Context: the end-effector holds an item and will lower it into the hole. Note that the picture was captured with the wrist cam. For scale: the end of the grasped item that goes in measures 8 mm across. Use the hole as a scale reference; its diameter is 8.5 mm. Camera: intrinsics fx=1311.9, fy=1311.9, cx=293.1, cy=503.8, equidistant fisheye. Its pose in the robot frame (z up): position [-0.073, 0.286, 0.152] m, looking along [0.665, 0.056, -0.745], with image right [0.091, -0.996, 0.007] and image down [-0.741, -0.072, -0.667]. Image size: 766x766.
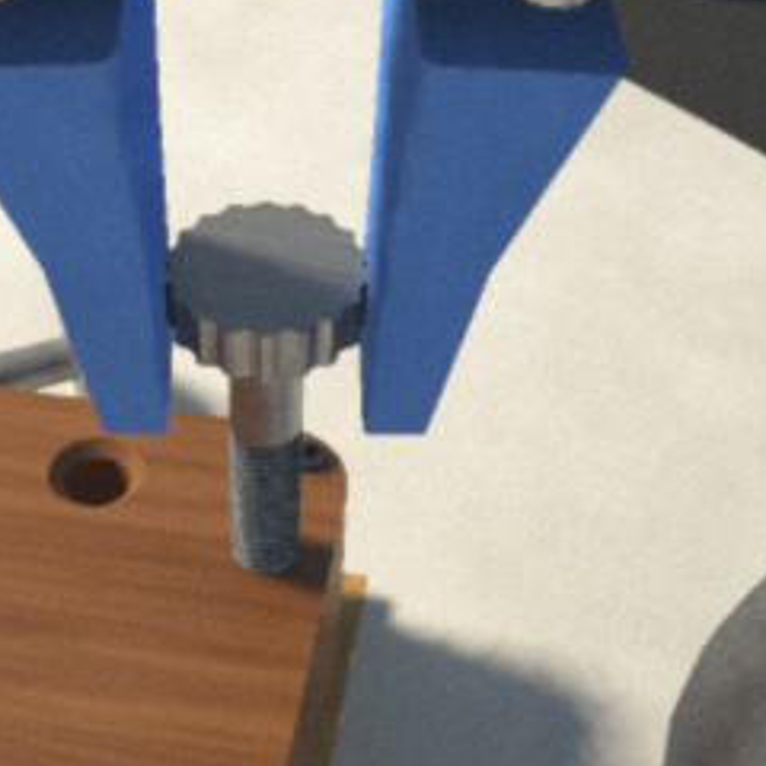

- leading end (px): [265, 547]
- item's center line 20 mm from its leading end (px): [265, 434]
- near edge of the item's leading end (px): [269, 574]
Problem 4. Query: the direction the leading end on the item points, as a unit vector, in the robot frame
[0.06, 0.02, -1.00]
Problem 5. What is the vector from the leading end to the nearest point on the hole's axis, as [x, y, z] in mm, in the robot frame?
[10.5, 22.4, 0.0]
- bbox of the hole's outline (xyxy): [62, 447, 129, 496]
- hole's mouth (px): [96, 471]
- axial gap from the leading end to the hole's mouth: 0.4 mm
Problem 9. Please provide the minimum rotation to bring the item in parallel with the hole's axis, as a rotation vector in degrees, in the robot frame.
[-1, 3, 0]
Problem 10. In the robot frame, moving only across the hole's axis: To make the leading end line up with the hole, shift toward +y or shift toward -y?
+y
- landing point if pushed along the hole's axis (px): [265, 549]
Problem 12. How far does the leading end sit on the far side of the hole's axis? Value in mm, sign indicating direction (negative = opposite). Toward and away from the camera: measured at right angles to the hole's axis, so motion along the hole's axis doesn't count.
-15.0
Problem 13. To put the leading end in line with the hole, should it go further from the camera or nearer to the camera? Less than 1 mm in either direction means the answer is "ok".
further
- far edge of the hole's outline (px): [95, 447]
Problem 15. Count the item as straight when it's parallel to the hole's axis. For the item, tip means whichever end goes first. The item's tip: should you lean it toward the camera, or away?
toward
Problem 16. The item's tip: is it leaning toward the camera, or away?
away
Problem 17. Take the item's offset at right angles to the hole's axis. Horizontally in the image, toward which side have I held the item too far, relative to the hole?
The right.
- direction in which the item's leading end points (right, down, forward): [-0.02, 0.62, 0.78]
